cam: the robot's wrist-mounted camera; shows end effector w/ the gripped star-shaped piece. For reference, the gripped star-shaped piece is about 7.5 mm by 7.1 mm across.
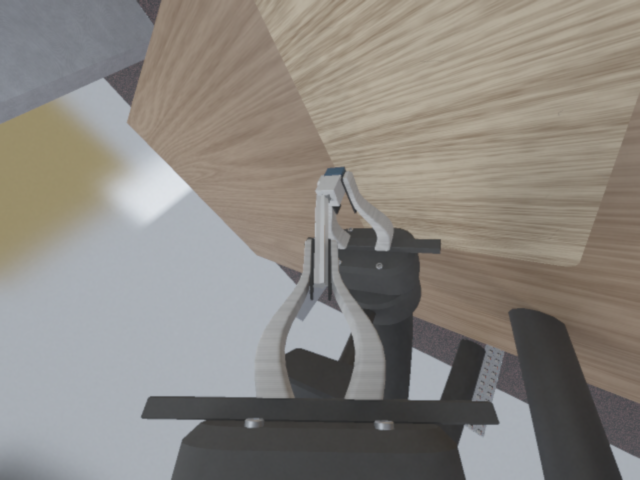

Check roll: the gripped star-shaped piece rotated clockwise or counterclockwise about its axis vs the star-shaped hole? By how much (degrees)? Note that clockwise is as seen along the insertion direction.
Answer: Hard to tell from this view: probably between 31° clockwise and 3° clockwise. I'd look again from closer, or from another side.
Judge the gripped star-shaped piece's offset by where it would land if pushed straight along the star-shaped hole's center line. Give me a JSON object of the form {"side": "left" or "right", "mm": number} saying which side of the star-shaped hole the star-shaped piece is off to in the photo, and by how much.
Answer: {"side": "left", "mm": 3.1}
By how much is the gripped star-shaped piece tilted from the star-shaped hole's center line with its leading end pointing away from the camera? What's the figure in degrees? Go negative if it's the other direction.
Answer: +7
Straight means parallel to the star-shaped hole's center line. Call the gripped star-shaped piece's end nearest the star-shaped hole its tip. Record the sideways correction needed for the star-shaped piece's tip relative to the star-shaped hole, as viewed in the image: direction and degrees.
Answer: Right, 18°
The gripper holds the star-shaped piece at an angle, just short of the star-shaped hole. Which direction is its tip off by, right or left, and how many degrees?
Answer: Left, 18 degrees
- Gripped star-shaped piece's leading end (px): x=321, y=198
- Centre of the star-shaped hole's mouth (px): x=327, y=198
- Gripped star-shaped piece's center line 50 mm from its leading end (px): x=320, y=275
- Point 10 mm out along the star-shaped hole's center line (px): x=321, y=210
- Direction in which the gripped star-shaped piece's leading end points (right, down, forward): [0.01, -0.82, 0.57]
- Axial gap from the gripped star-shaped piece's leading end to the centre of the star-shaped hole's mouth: 1.5 mm
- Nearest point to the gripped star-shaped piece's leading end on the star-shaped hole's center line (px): x=326, y=200
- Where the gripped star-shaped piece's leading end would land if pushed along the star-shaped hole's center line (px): x=322, y=196
